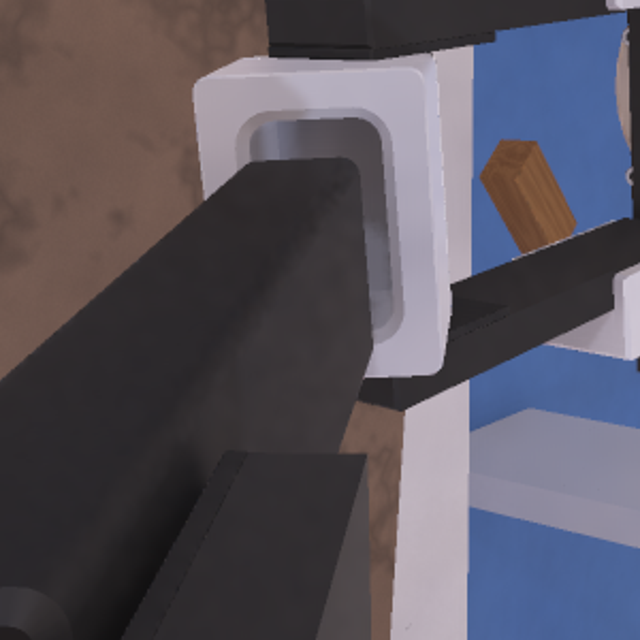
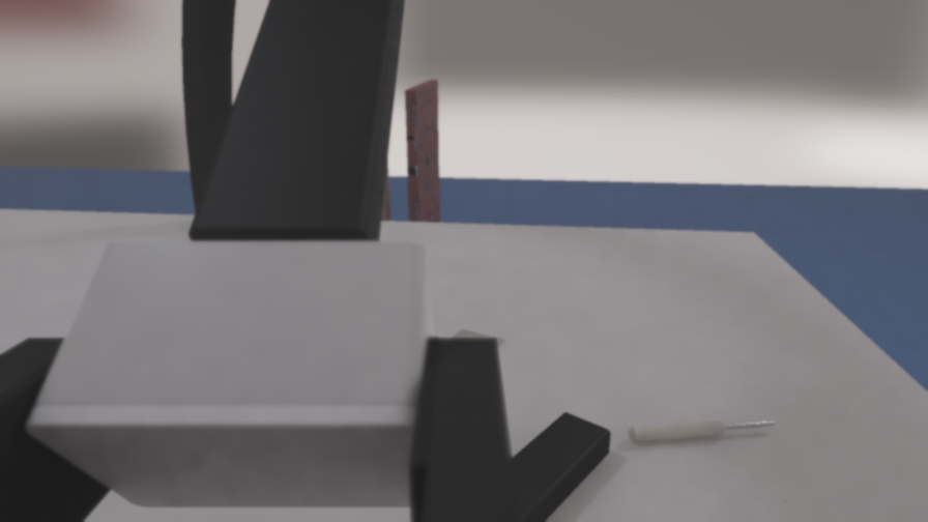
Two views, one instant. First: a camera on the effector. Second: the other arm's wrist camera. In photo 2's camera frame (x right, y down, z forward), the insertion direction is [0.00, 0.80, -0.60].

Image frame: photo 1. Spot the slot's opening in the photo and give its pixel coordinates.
[321, 230]
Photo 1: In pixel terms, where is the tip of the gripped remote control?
[309, 261]
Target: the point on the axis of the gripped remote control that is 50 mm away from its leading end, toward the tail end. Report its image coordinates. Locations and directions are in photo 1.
[237, 376]
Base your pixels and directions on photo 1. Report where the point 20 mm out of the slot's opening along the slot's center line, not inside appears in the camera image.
[300, 264]
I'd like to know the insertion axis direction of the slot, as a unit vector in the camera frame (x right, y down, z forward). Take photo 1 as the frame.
[-0.01, -0.25, 0.97]
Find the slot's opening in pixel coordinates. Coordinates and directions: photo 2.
[289, 303]
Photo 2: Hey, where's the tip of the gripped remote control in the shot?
[284, 264]
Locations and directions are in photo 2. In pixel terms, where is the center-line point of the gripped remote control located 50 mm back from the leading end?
[322, 89]
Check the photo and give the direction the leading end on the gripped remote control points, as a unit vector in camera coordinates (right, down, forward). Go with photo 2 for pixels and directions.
[0.00, 0.80, -0.60]
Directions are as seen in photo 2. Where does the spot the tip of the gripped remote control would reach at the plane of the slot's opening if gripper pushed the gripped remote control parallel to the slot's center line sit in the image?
[275, 305]
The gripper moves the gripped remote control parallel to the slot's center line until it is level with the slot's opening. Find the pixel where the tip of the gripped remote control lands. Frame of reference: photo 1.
[317, 246]
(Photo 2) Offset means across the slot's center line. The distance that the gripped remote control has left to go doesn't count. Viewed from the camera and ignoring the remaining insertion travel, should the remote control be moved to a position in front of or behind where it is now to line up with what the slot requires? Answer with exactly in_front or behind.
in_front
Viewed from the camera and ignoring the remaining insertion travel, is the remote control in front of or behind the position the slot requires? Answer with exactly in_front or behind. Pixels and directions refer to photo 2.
behind
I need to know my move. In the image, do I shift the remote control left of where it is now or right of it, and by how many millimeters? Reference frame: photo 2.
Right of it, 2.1 mm
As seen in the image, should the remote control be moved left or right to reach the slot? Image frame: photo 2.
Right
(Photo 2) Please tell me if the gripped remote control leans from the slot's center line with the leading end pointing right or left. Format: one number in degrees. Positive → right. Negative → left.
0
